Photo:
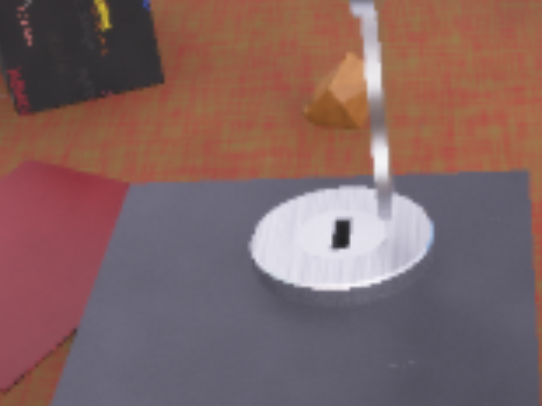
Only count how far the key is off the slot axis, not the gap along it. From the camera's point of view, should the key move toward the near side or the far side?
Toward the far side.
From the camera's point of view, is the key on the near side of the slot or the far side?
The near side.
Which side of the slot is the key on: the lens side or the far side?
the lens side
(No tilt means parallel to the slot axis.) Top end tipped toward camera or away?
away
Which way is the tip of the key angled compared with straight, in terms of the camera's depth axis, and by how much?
Toward the camera, 15°
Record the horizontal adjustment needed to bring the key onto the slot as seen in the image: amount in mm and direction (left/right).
7.3 mm left
